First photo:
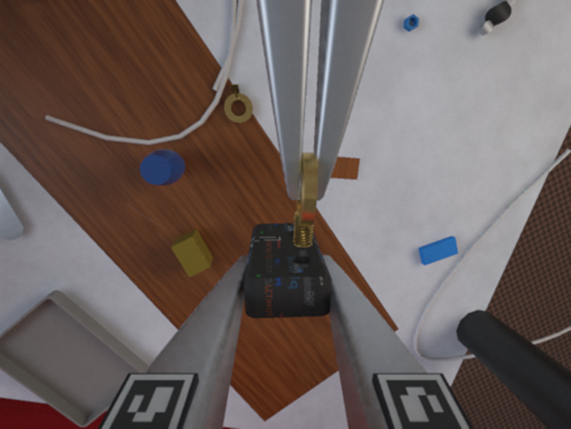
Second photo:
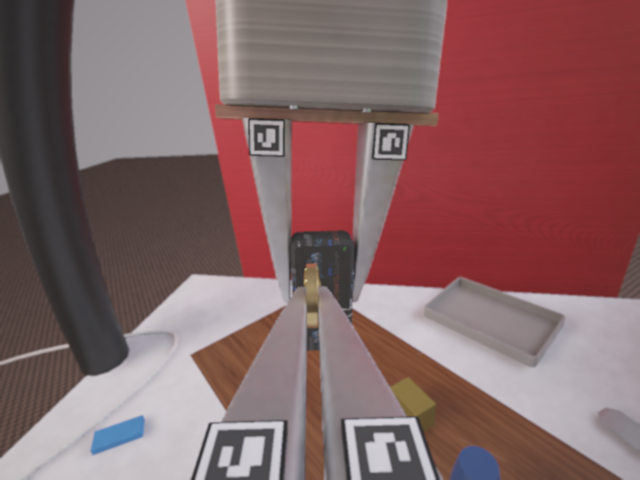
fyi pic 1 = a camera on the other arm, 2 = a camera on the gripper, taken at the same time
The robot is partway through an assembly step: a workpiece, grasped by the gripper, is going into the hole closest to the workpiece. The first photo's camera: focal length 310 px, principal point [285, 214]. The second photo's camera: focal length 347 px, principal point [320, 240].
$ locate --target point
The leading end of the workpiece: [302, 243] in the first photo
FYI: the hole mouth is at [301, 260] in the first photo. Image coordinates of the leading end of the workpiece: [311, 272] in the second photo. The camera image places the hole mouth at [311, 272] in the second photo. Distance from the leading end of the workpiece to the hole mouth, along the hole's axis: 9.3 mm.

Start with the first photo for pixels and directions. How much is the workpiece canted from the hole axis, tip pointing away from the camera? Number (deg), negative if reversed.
+1
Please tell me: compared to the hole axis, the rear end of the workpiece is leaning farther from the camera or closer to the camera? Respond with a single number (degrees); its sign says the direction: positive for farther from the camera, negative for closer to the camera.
-1
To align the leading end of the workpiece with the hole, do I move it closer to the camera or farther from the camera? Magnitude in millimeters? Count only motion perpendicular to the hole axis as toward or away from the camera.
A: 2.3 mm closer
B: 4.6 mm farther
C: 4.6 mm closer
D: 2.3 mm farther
B
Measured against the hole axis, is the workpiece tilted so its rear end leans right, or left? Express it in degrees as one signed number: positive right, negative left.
+2
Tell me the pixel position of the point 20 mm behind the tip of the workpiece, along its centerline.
[305, 196]
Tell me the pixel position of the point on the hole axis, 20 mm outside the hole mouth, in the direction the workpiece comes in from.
[301, 215]
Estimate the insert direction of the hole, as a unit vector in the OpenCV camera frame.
[0.00, 0.96, 0.28]
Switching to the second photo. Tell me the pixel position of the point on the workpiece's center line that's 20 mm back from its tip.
[312, 292]
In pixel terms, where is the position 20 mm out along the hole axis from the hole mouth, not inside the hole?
[312, 291]
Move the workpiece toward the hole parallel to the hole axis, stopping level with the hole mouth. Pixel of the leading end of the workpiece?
[311, 264]
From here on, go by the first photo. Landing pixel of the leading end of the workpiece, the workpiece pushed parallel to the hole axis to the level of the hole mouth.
[302, 264]
